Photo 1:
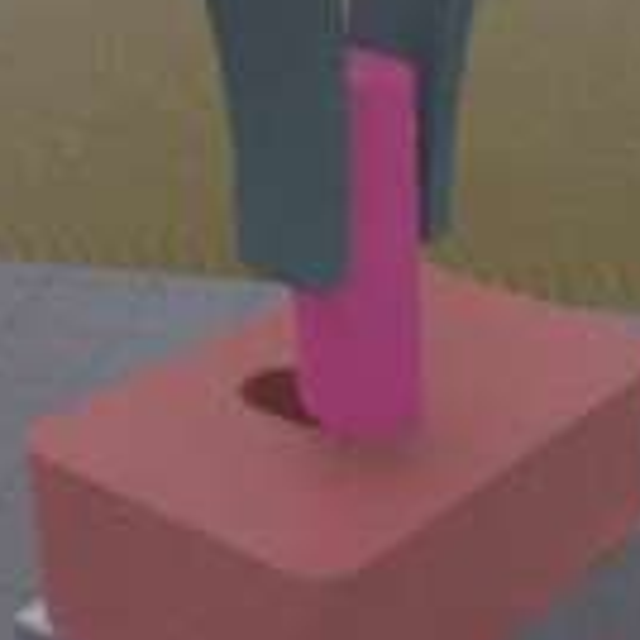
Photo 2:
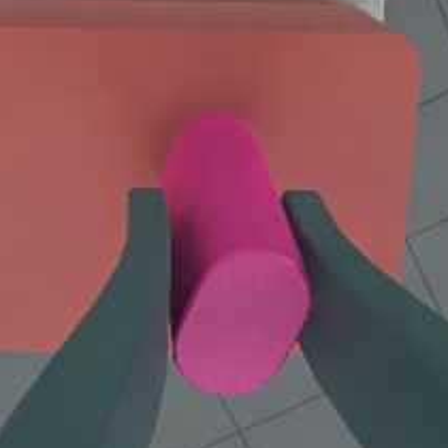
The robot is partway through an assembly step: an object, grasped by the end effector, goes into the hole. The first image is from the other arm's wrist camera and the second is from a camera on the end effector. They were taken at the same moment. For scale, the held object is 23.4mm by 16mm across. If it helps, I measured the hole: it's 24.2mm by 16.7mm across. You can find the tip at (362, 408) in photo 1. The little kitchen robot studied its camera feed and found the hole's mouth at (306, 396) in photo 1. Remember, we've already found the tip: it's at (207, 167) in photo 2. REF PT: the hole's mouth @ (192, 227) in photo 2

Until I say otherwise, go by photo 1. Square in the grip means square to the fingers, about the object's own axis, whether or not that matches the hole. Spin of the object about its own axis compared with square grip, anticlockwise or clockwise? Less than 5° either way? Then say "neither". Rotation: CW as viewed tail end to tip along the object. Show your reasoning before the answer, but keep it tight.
Across its tip, its midline runs from (321, 421) to (402, 396)
Square in the fingers, that would run from (332, 426) to (391, 392)
So it's rolled about 21° clockwise
=> Clockwise
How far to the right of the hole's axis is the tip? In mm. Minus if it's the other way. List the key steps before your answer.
Tip at (362, 408), hole at (306, 396)
Gap along the axis ≈ 3.1 mm
Pushed straight in, it lands at (362, 426)
Its miss has a component of 55.7 px to the right
Scale that way ≈ 6.16 px/mm
Offset = 55.7 / 6.16 = 9.0 mm
=> 9.0
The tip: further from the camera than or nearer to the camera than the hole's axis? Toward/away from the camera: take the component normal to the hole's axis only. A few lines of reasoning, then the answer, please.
Photo 1: tip at (362, 408), hole at (306, 396)
Photo 2: tip at (207, 167), hole at (192, 227)
Let g be the gap along the axis, d the offset away from photo 1's camera, and s the offset to the right in photo 1
s ≈ 9.0 mm
In photo 1 it looks -1.9 mm out along the axis: 0.89 g + 0.46 d - 0.01 s = -1.9
In photo 2 it looks 5.0 mm across the axis (right is positive): -0.9 d - 0.45 s = 5.0
Solving: g = 3.2 mm, d = -10.1 mm
=> Nearer
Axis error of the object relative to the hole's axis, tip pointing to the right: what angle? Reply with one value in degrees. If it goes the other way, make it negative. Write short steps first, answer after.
Tip at (362, 408)
20 mm back along its center line: (354, 288)
If it were straight, that would be at (364, 291)
The difference has a component of 9.1 px to the left
At about 6.6 px/mm, that's 9.1 / 6.6 = 1.4 mm
Its tail end leans asin(1.4 / 20) = 4° that way, so its tip points to the right
=> 4
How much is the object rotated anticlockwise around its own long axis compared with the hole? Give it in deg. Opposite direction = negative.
-21
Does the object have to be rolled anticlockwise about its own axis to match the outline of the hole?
Yes
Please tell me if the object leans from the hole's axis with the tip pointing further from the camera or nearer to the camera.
Nearer
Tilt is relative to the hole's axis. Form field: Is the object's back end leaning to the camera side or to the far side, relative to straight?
The back end leans 3° to the far side.
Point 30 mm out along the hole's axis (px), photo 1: (305, 222)
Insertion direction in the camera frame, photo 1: [-0.01, 0.83, 0.56]
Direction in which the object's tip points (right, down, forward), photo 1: [0.06, 0.86, 0.51]
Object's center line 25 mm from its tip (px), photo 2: (221, 229)
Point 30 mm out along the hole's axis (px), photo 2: (206, 298)
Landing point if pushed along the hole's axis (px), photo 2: (206, 161)
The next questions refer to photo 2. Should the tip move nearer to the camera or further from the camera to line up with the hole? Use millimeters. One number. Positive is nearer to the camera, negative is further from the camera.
-12.4
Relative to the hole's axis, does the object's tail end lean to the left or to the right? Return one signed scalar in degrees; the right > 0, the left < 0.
-1
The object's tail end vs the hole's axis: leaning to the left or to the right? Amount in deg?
1° left
